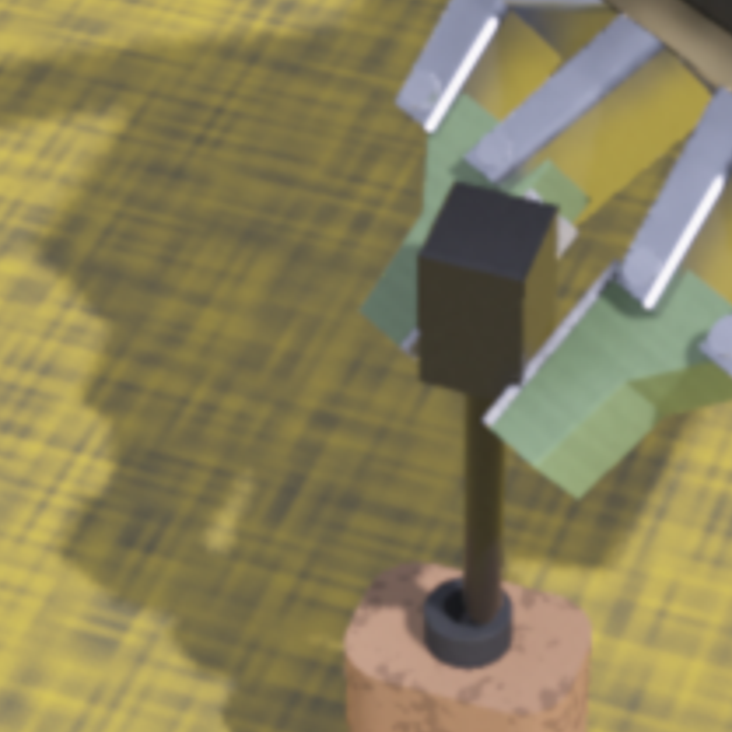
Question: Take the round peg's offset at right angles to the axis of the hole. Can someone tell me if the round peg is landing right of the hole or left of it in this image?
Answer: It's landing right of it.

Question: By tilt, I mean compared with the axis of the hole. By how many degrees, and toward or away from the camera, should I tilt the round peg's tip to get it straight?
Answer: 5 degrees, toward the camera.

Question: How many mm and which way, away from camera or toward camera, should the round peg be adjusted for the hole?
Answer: 3.2 mm away from the camera.

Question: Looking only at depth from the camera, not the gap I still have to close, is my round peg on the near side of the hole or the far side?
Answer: It's on the near side.
